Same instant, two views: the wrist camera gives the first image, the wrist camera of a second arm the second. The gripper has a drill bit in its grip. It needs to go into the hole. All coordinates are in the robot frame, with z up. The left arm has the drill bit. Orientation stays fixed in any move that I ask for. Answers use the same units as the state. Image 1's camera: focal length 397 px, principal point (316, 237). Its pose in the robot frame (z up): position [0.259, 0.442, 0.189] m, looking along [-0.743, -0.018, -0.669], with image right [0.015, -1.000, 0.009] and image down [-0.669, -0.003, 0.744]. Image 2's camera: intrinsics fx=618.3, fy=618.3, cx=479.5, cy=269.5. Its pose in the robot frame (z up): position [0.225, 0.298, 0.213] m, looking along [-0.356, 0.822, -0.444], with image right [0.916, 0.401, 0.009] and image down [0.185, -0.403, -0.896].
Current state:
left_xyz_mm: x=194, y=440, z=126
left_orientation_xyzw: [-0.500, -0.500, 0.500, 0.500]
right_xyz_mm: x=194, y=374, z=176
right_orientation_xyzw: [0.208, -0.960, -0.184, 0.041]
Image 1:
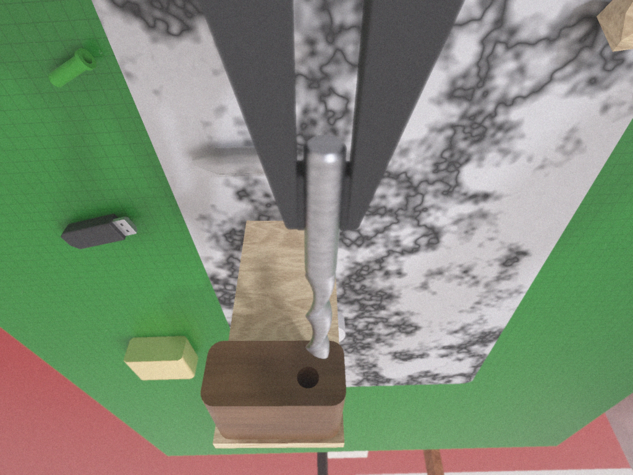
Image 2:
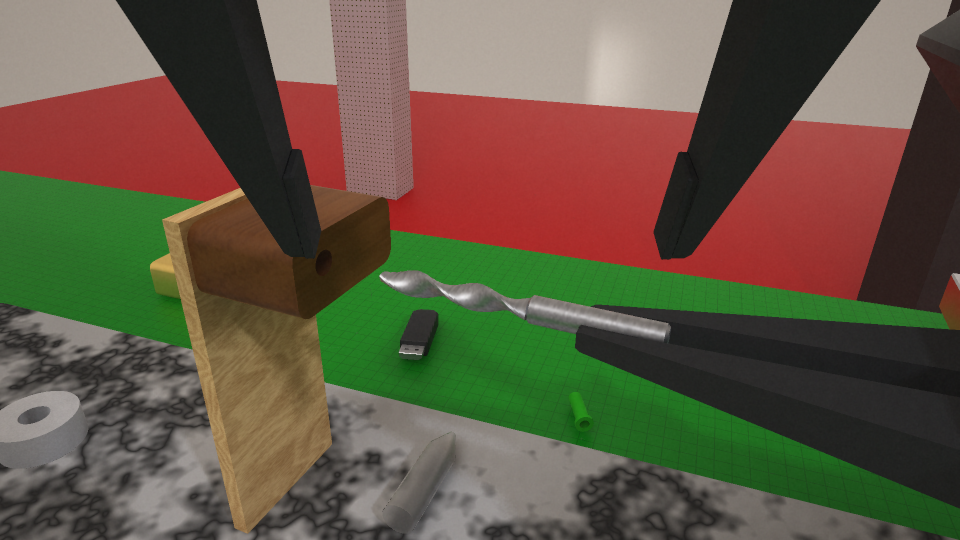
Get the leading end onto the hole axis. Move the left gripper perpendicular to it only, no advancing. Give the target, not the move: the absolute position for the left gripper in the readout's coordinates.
x=194, y=443, z=124

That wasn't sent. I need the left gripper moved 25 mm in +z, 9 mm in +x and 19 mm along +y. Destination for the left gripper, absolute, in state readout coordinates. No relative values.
x=203, y=459, z=151
